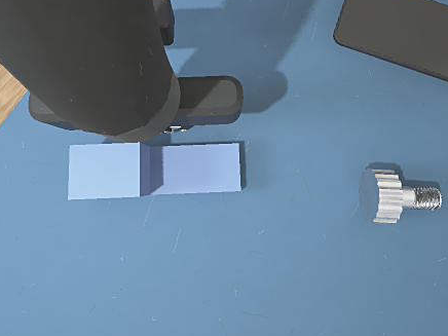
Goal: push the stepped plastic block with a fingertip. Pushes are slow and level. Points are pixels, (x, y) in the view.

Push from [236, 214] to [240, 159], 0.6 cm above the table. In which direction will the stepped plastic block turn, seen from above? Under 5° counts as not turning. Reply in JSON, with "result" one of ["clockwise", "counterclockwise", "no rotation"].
{"result": "counterclockwise"}
